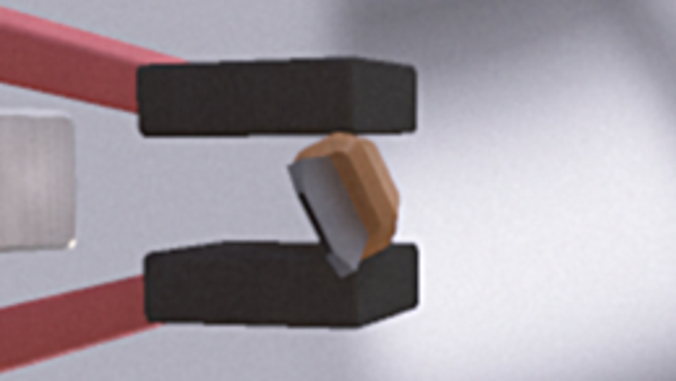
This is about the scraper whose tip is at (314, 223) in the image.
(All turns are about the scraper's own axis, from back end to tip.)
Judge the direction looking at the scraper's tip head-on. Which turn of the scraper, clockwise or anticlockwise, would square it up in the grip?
Clockwise
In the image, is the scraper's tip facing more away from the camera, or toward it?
Toward
